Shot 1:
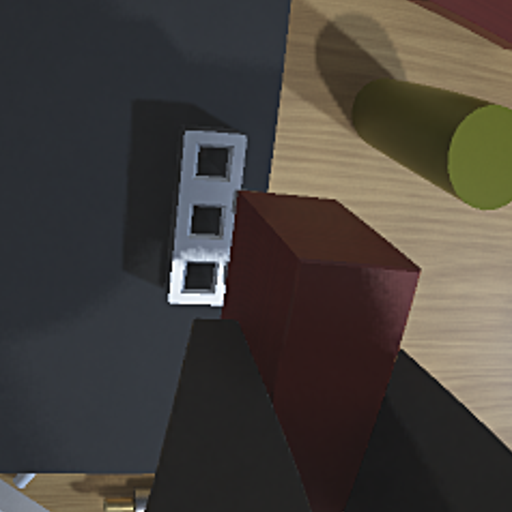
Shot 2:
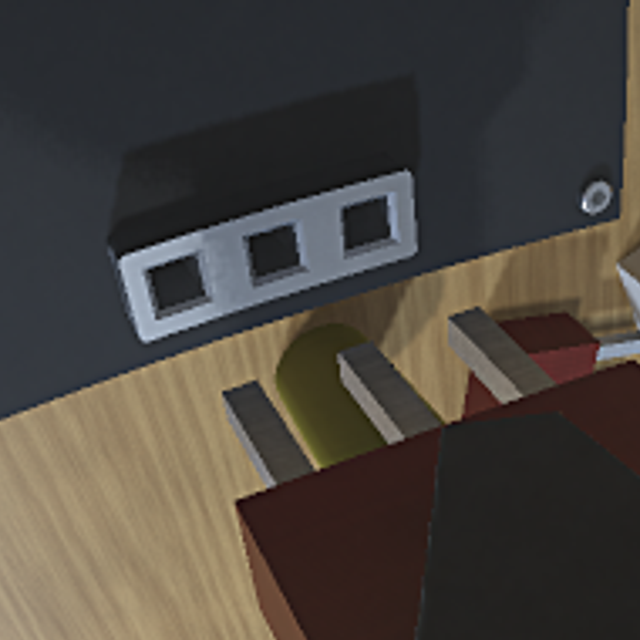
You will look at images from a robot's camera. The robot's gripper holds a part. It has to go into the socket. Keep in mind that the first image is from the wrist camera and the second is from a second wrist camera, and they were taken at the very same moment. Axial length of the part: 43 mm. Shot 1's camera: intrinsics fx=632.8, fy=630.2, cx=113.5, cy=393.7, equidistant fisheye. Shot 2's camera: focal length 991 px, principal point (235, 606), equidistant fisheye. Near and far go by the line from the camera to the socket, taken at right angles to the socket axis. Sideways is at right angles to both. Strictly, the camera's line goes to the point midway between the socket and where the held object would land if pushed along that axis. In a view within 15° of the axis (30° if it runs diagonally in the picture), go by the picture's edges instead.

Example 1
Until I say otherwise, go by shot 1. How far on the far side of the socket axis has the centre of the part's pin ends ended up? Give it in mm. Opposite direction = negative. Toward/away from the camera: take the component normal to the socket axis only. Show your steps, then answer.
Shot 1: tip at (234, 271), socket at (206, 221)
Shot 2: tip at (356, 360), socket at (276, 253)
Let g be the gap along the axis, d the offset away from shot 1's camera, and s the offset to the right in shot 1
s ≈ -0.5 mm
In shot 1 it looks 9.2 mm out along the axis: 0.36 g + 0.93 d + 0.01 s = 9.2
In shot 2 it looks 13.0 mm out along the axis: 0.56 g + 0.15 d + 0.81 s = 13.0
Solving: g = 23.7 mm, d = 0.7 mm
Answer: 0.7
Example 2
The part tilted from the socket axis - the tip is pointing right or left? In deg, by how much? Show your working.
Tip at (234, 271)
30 mm back along its center line: (288, 366)
If it were straight, that would be at (289, 366)
The difference has a component of 0.6 px left
At about 8.15 px/mm, that's 0.6 / 8.15 = 0.1 mm
Its tail end leans asin(0.1 / 30) = 0° that way
Answer: 0 degrees
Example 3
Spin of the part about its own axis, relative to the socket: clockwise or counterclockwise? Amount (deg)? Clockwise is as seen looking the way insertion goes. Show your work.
Across its tip, its midline runs from (223, 271) to (244, 272)
Matched to the socket, that would run from (223, 271) to (244, 272)
So it's rolled about 0°
Answer: 0 degrees
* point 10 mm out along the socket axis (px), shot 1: (217, 238)
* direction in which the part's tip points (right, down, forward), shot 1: [-0.06, -0.55, 0.83]
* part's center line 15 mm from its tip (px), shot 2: (427, 450)
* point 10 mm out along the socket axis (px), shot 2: (310, 293)
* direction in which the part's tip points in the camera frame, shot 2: [-0.33, -0.69, 0.64]
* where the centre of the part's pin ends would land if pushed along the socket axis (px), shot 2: (270, 255)
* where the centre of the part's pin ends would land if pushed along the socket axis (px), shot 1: (206, 225)
